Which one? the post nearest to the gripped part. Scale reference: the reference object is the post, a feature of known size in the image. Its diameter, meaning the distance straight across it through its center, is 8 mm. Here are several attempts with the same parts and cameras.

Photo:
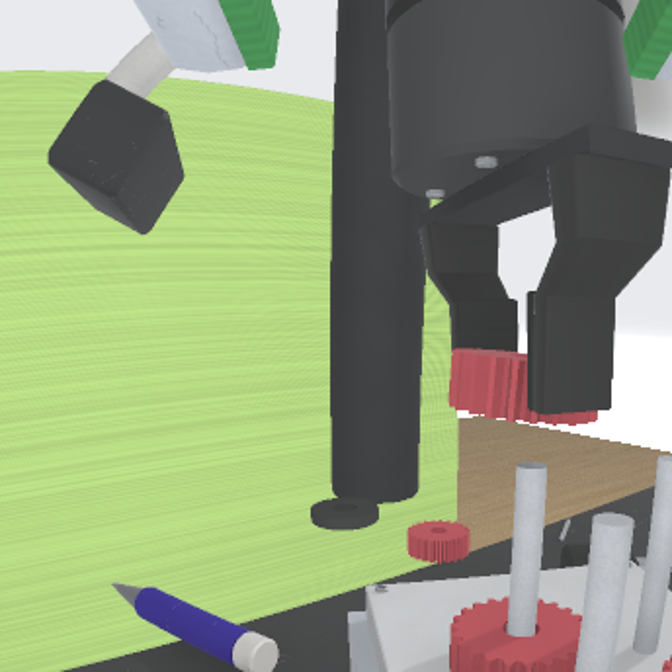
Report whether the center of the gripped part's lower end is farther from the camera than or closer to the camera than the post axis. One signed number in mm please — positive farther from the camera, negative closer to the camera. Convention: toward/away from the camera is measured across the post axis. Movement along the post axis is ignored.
8
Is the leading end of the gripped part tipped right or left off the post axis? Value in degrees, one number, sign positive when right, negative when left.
-4

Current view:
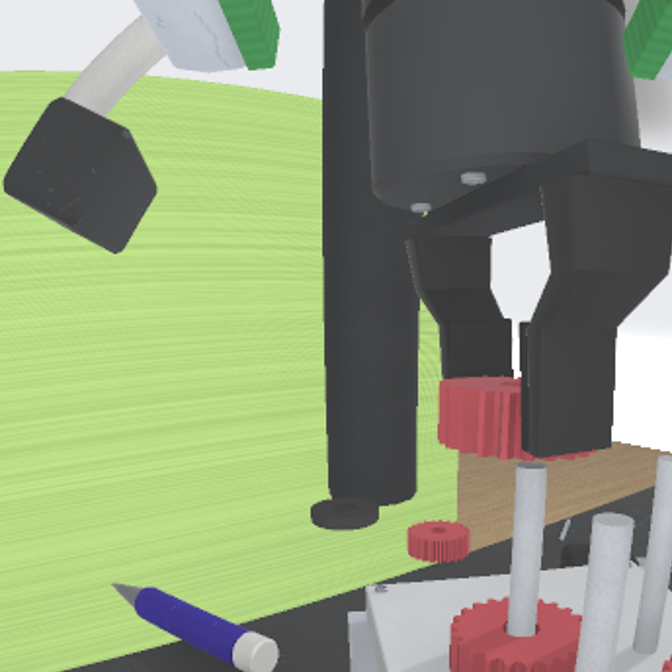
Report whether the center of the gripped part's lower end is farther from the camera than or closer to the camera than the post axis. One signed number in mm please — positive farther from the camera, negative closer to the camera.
-3
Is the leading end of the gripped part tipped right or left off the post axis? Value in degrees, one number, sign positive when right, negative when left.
-1

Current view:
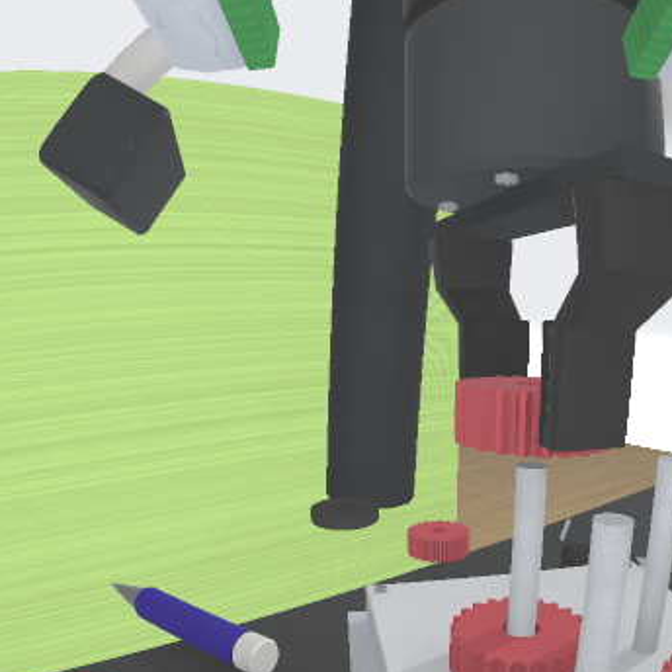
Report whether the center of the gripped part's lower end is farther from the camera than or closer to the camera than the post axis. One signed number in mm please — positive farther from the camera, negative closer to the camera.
0
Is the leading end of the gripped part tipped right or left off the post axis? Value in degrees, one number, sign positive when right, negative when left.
0

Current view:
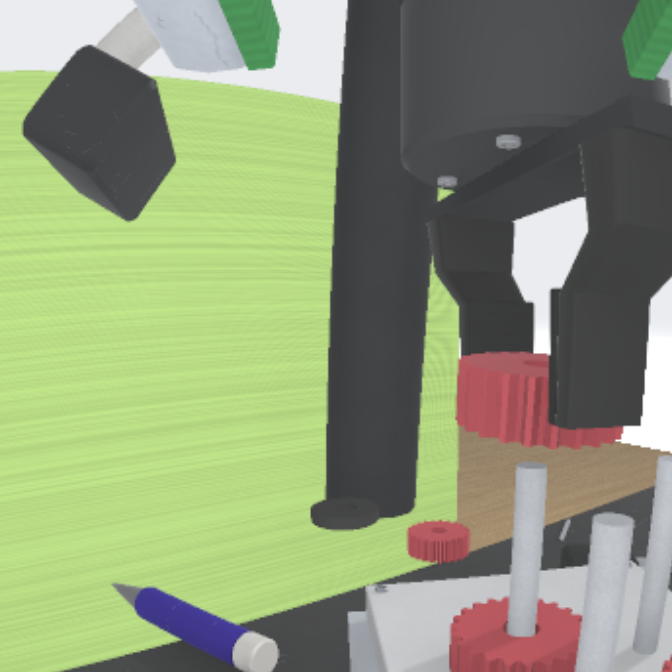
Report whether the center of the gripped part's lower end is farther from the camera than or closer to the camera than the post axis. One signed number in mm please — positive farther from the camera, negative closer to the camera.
-8
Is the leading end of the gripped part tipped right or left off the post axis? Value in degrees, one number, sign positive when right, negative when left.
-2

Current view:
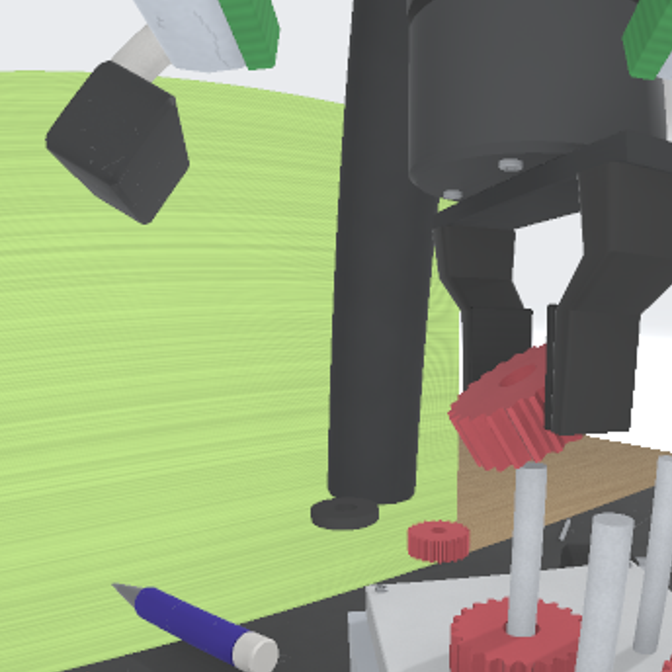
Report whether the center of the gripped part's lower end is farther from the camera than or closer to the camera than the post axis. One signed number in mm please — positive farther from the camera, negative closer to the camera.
1
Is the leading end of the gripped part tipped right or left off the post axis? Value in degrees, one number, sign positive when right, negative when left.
29

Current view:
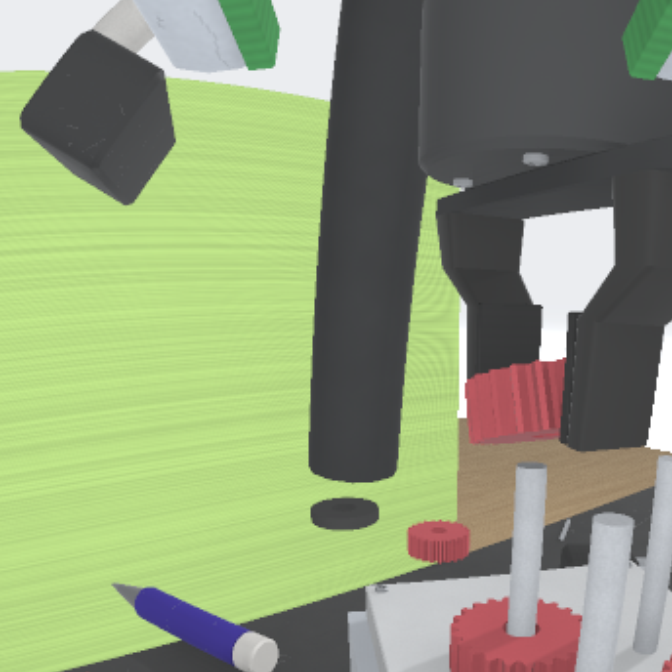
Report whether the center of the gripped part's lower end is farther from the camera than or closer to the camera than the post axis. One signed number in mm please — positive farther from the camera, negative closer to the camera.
-8
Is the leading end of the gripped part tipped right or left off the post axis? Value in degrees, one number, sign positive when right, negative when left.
9

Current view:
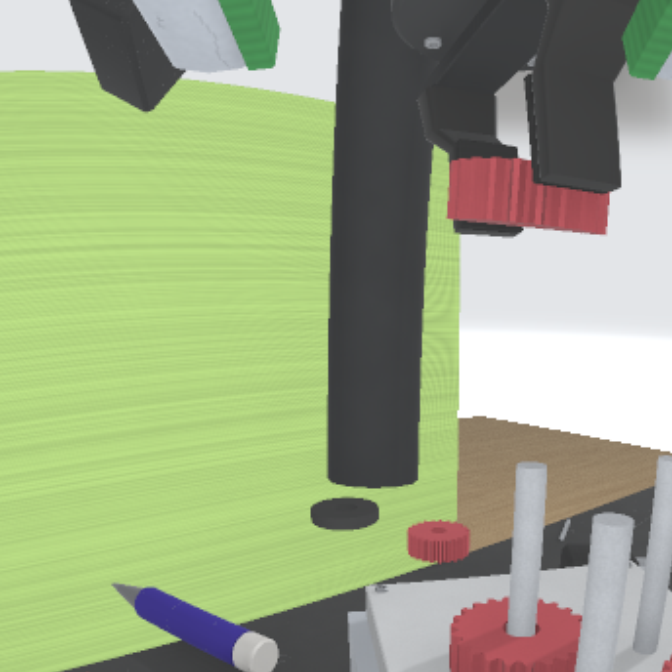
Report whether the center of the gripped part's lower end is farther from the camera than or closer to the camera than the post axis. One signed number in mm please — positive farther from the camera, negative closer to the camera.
3
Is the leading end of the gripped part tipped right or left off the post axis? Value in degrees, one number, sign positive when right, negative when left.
-5

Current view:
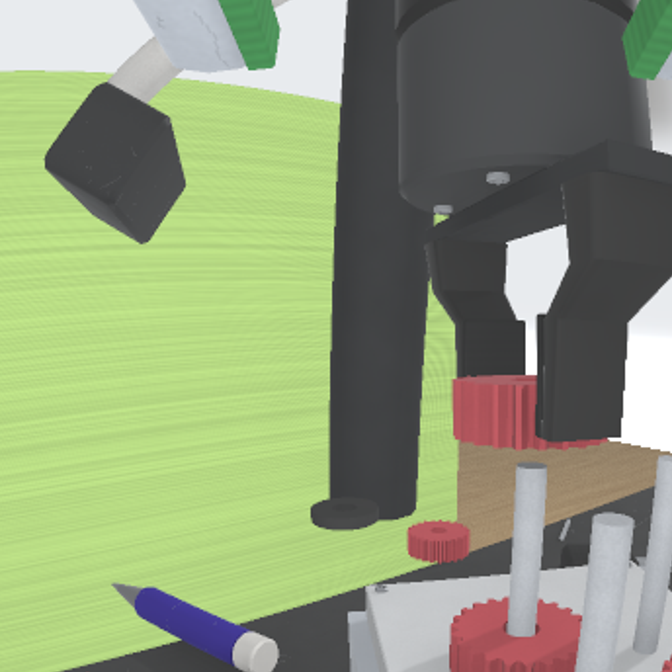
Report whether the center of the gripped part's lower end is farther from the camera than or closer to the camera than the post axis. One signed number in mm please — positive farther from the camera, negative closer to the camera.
2
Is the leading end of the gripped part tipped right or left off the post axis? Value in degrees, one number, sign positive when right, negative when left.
1
